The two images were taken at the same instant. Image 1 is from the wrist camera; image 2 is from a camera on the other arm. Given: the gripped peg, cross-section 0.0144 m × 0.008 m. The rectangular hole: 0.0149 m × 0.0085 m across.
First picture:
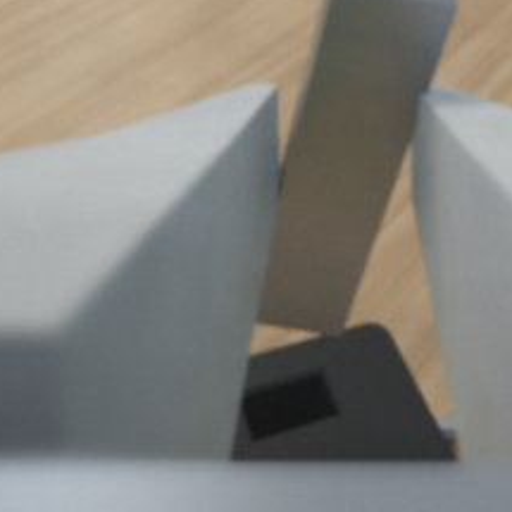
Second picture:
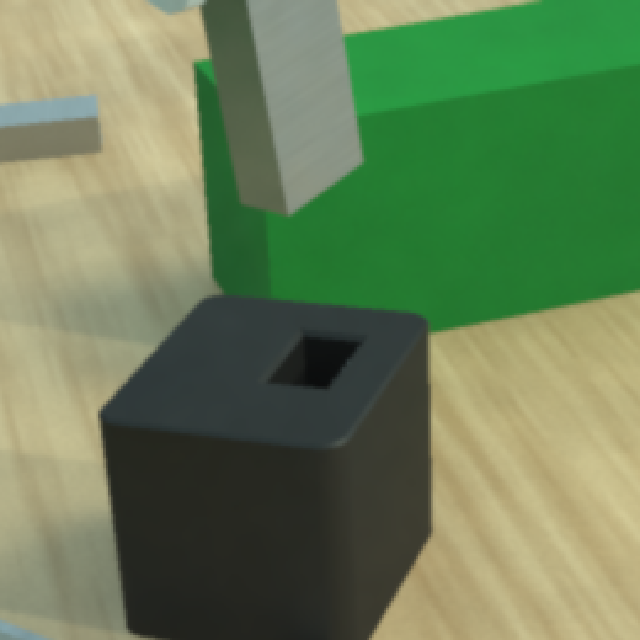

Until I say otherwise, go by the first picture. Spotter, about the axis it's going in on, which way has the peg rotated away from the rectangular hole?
Clockwise
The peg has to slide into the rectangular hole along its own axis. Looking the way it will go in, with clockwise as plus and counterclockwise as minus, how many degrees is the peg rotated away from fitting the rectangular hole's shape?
+22°
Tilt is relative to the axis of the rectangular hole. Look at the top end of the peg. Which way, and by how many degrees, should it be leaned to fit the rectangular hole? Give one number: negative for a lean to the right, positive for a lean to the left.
+9°
